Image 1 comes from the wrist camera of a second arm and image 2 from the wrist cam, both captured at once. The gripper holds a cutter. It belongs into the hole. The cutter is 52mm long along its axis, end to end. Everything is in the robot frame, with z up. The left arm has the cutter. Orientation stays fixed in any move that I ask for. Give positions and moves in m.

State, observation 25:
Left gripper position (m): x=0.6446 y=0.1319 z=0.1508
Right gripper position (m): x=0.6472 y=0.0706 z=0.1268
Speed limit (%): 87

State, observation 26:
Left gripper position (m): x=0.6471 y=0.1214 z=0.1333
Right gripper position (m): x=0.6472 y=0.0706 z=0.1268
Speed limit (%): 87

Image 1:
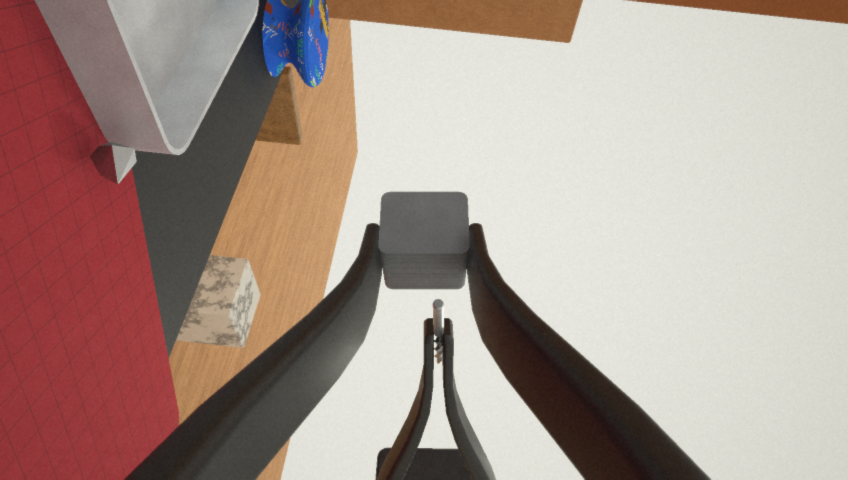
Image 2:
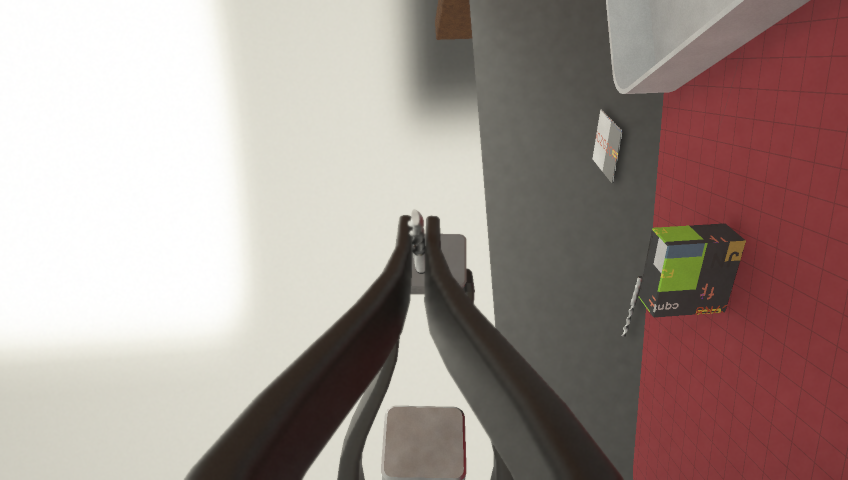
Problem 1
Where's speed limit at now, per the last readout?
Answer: 87%
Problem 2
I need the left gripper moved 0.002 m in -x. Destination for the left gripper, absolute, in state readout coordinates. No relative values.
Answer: x=0.6451 y=0.1214 z=0.1333
